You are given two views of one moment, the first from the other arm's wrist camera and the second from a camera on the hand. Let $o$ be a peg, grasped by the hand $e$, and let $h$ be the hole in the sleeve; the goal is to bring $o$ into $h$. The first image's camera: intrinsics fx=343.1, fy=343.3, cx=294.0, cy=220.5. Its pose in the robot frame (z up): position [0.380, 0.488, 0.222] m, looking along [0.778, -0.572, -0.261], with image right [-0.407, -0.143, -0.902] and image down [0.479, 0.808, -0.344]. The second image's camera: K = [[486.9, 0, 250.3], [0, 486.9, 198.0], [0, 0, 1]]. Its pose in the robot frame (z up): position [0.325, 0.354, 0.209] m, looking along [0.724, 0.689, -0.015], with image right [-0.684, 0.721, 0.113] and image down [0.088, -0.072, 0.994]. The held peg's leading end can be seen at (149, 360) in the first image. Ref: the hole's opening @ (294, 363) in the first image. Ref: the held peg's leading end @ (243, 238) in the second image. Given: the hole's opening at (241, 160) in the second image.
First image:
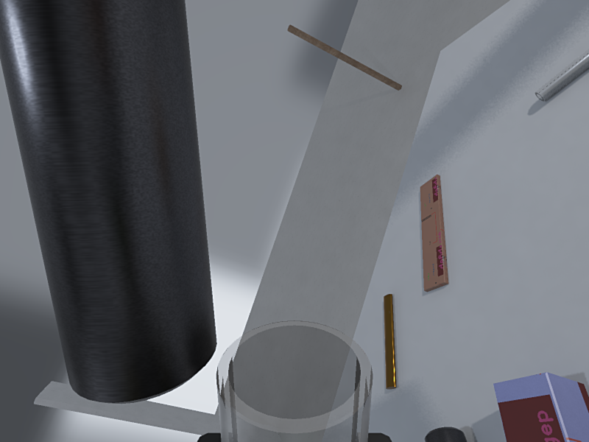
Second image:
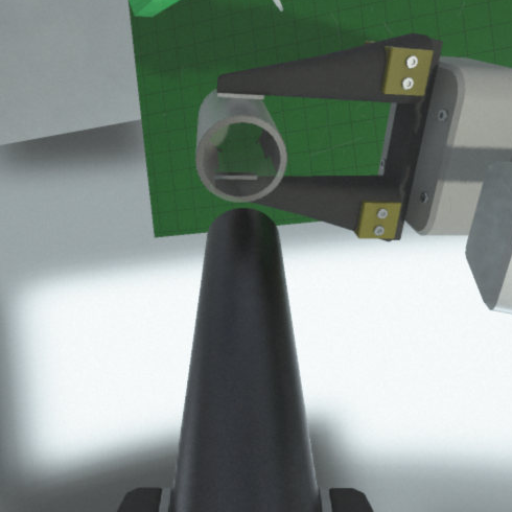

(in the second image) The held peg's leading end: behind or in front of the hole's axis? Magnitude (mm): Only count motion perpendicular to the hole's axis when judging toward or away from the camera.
29.1 mm behind

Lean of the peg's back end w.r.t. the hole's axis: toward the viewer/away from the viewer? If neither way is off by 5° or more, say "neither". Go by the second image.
neither

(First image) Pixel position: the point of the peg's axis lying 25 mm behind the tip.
(132, 242)

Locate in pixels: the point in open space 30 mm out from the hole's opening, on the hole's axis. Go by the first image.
(294, 228)

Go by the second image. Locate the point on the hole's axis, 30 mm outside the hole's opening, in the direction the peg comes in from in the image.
(248, 192)

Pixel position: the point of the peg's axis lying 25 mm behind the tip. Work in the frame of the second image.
(243, 275)

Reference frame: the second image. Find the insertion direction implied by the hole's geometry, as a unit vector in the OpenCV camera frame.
[-0.08, -0.39, 0.92]

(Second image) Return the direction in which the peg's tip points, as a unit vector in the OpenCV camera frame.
[-0.02, -0.41, 0.91]

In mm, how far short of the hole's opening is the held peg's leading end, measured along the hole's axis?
2.7 mm

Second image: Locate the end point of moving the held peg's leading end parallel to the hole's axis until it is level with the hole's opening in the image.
(242, 235)

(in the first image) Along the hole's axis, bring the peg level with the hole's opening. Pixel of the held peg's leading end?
(151, 371)

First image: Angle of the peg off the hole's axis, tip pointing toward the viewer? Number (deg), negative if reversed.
4

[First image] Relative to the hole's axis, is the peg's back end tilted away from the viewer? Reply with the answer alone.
Yes
